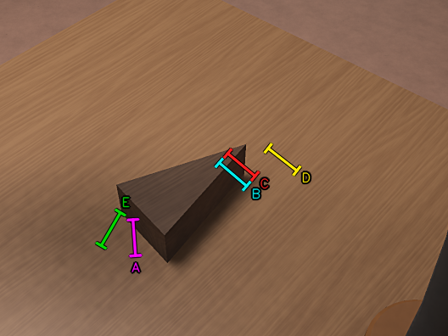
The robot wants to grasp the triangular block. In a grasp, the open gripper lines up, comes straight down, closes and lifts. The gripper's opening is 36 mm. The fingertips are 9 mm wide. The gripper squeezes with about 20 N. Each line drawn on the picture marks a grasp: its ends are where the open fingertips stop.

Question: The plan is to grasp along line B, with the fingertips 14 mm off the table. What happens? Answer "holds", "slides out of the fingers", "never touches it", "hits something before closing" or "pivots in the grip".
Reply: holds
